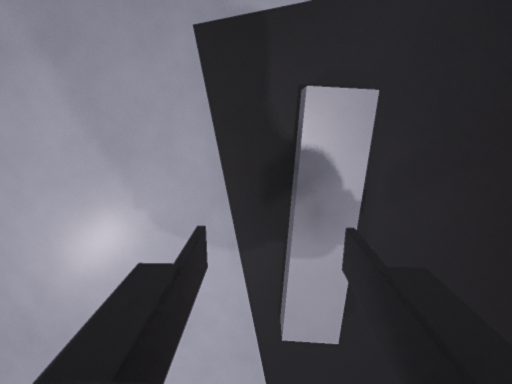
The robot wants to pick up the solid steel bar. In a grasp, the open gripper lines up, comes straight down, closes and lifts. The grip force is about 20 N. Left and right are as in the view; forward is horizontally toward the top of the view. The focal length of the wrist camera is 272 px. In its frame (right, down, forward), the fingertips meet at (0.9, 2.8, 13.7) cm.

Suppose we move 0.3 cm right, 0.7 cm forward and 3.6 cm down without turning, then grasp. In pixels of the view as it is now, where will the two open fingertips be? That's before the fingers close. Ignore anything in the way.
(222, 210) and (332, 211)

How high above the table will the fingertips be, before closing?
0.6 cm

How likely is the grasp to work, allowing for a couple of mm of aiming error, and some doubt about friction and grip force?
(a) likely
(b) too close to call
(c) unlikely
c
